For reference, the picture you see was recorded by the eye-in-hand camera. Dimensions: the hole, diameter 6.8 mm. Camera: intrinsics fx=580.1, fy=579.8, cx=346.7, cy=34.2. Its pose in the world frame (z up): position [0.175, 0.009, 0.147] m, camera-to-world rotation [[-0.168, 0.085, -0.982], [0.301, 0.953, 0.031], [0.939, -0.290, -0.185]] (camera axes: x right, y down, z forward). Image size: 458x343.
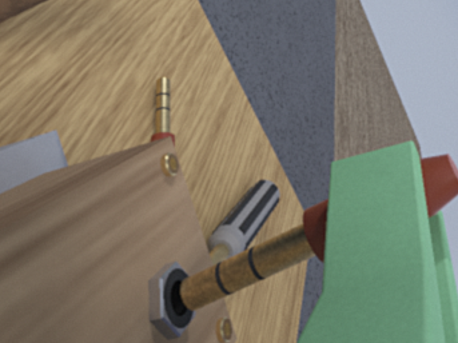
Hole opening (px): [179, 297]
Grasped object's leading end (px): [186, 295]
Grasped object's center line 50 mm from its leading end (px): [411, 192]
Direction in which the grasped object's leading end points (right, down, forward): [-0.87, 0.46, 0.17]
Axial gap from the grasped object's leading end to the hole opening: 0.2 cm
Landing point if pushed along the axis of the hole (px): [179, 297]
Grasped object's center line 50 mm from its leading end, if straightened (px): [429, 239]

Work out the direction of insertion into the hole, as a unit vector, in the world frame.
[0.00, 0.00, -1.00]

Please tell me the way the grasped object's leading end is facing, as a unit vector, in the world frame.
[0.01, 0.18, -0.98]

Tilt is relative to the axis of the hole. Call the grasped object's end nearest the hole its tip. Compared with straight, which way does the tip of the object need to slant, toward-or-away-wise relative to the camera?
Toward the camera

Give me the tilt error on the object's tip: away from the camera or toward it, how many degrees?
Away from the camera, 3.3°

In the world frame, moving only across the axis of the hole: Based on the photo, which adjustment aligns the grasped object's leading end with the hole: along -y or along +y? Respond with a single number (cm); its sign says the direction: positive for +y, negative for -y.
0.0

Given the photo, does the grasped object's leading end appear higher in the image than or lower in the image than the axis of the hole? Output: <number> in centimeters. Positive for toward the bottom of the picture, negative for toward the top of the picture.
0.0

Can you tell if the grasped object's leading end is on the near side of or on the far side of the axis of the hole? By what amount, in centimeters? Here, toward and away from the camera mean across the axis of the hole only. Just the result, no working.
0.0 cm

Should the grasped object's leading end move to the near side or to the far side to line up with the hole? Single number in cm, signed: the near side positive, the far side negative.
0.0

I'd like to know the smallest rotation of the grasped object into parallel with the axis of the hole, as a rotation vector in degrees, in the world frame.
[-10, 1, 0]
